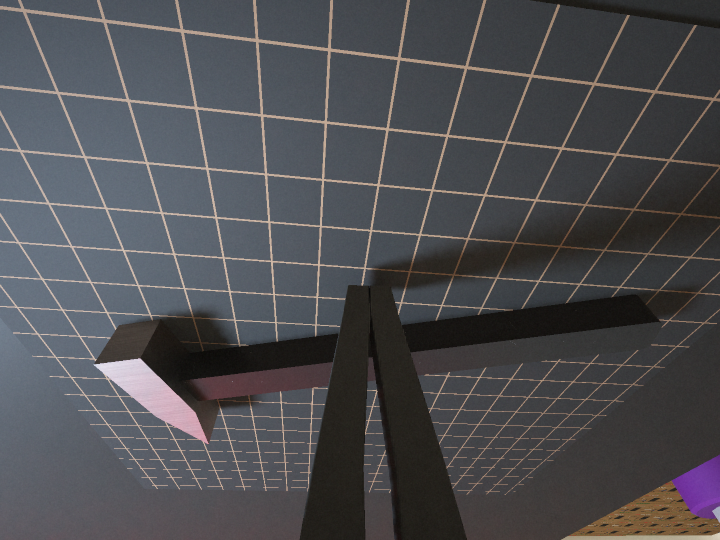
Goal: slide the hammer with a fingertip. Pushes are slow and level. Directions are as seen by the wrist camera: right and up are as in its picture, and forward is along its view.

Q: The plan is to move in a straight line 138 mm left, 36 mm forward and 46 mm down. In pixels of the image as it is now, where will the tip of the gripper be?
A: [120, 373]

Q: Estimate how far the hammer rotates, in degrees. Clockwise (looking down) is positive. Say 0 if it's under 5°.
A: -33
